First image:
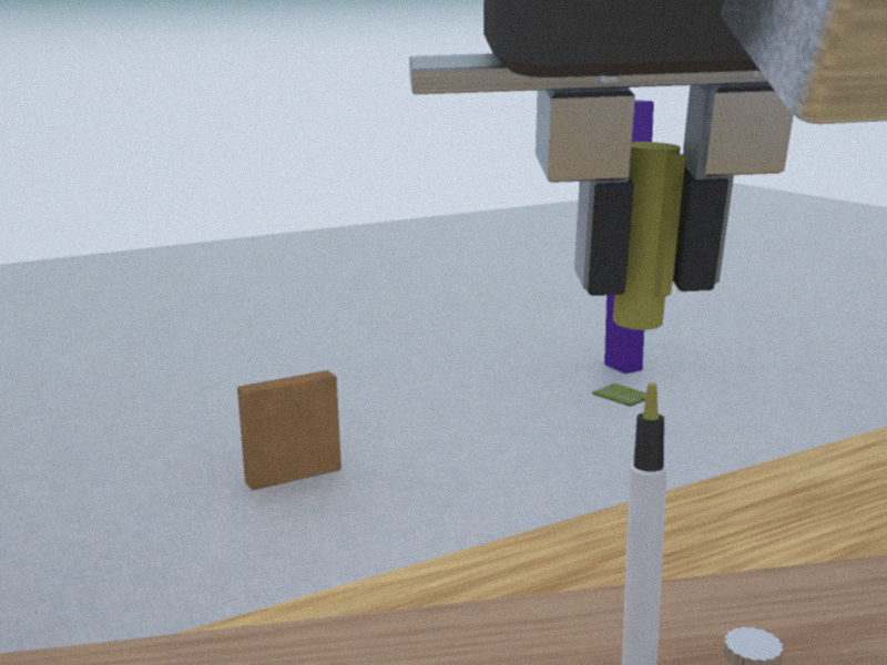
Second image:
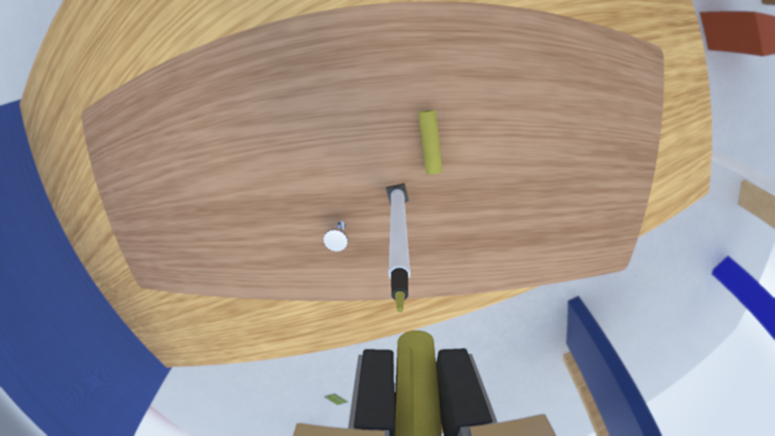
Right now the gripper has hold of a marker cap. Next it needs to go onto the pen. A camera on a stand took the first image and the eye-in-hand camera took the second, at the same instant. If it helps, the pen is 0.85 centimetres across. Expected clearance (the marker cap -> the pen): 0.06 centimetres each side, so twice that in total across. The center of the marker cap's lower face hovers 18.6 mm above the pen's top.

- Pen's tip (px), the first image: (652, 384)
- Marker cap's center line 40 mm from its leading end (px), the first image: (651, 174)

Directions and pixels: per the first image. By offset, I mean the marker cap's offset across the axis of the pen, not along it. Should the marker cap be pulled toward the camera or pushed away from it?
pushed

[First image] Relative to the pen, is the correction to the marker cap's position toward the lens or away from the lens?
Away from the lens
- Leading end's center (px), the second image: (415, 342)
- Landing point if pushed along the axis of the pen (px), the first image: (635, 387)
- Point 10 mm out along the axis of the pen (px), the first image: (653, 349)
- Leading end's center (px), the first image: (637, 322)
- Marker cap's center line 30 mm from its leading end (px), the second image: (417, 414)
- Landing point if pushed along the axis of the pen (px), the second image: (413, 307)

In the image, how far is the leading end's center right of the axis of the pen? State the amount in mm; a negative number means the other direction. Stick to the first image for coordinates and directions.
-4.6

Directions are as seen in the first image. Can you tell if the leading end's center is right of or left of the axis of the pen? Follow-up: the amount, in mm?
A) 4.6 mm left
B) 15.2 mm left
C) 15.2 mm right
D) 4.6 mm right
A

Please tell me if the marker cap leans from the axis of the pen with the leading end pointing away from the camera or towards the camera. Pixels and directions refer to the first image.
Away

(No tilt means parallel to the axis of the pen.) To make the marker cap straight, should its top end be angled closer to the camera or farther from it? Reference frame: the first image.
It should be angled farther from the camera.
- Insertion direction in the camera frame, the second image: [0.02, -0.43, 0.90]
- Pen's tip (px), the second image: (400, 310)
